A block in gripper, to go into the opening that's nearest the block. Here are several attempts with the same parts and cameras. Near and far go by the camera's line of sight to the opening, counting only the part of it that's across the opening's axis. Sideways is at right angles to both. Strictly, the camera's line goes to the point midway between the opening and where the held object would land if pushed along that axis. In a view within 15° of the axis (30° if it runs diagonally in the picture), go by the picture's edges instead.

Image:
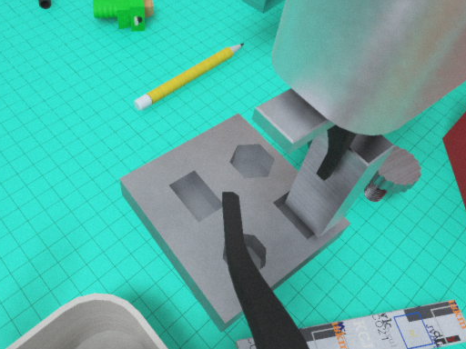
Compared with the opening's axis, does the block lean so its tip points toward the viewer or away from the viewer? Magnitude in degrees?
away, 1°
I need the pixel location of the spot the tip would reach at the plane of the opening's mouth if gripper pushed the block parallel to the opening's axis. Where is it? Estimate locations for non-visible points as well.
(310, 214)

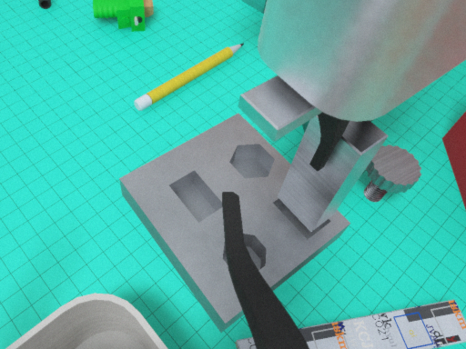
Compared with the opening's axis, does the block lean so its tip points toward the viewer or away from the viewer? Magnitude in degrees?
0°
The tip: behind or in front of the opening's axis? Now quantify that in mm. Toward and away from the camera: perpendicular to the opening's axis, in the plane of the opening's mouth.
0.0 mm
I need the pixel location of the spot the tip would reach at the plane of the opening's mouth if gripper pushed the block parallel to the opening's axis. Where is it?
(301, 211)

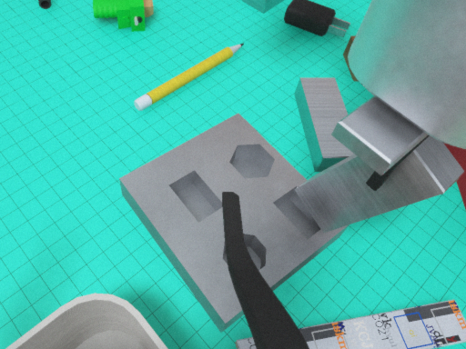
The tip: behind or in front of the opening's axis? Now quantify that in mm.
in front, 1.6 mm
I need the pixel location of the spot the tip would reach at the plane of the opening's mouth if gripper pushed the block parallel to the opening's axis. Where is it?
(309, 219)

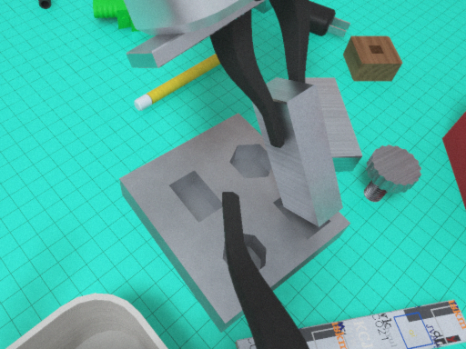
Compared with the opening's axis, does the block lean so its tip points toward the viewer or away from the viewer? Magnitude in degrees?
toward, 7°
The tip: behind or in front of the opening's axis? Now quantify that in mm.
in front, 3.0 mm
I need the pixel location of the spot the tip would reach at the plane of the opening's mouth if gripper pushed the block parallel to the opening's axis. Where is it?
(305, 219)

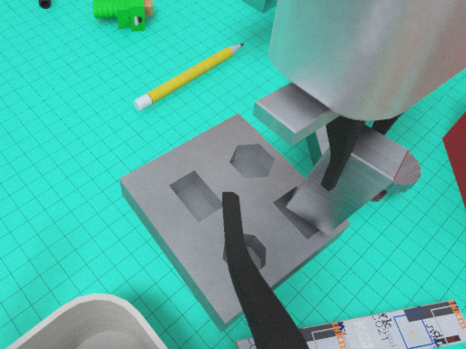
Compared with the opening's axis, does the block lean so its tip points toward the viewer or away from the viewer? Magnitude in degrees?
away, 5°
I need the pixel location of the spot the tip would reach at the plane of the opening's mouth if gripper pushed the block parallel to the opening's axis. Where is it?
(310, 212)

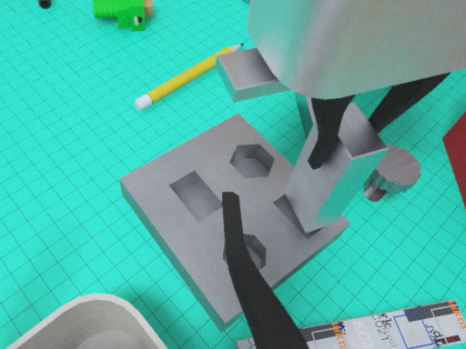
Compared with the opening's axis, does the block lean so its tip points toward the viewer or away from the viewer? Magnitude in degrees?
away, 2°
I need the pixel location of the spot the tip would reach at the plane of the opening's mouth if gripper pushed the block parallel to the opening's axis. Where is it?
(305, 213)

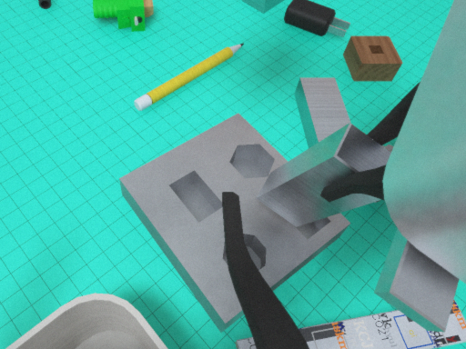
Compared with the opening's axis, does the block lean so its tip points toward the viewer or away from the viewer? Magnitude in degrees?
away, 7°
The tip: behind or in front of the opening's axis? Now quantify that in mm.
in front, 7.9 mm
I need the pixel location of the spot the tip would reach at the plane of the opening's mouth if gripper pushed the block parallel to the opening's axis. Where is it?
(276, 212)

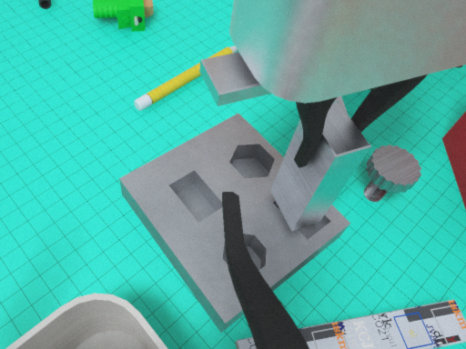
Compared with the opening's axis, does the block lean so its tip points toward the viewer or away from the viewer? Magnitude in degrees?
0°
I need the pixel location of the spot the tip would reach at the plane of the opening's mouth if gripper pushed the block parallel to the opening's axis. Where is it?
(292, 209)
